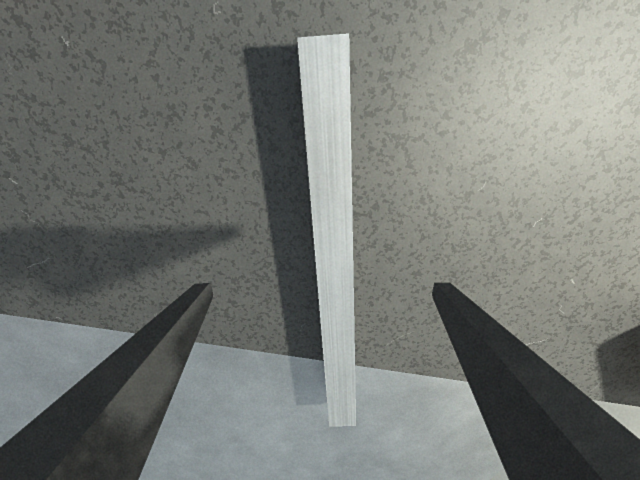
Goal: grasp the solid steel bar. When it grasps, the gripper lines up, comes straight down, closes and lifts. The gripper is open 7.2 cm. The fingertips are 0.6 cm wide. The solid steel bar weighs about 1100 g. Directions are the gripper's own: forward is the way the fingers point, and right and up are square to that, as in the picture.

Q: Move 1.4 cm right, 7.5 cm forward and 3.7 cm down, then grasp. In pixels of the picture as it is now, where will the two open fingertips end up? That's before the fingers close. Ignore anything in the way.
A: (286, 266) and (405, 266)

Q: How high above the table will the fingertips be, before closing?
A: 1.1 cm

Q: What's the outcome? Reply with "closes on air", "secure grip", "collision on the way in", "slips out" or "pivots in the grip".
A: secure grip
